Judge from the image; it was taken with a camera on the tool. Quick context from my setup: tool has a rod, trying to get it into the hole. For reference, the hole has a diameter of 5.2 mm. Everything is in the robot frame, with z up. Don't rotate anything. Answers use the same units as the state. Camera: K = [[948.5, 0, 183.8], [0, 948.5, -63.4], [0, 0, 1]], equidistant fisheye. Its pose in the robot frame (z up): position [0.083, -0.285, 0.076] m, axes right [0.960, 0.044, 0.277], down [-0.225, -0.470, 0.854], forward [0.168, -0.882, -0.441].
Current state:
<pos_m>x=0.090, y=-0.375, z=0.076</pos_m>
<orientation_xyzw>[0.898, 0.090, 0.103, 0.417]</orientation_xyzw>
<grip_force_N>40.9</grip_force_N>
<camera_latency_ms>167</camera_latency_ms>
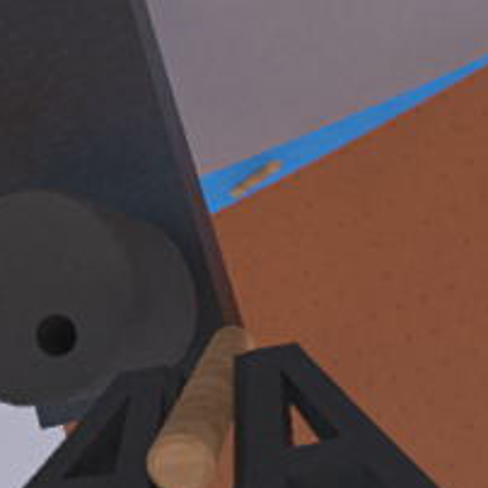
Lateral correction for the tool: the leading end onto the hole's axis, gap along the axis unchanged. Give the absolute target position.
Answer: x=0.071, y=-0.381, z=0.069
